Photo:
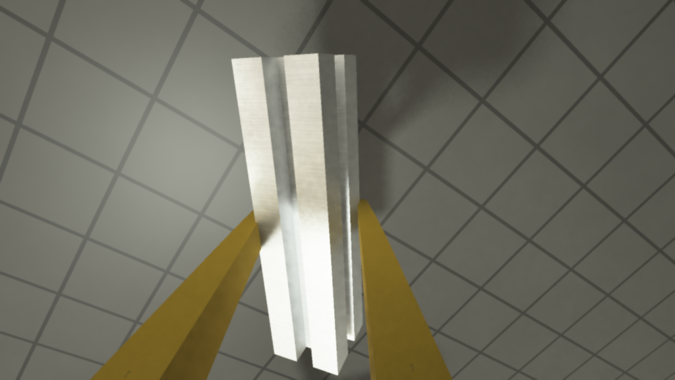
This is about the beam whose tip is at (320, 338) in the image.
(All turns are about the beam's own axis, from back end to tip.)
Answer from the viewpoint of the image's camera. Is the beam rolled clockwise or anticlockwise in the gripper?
Clockwise
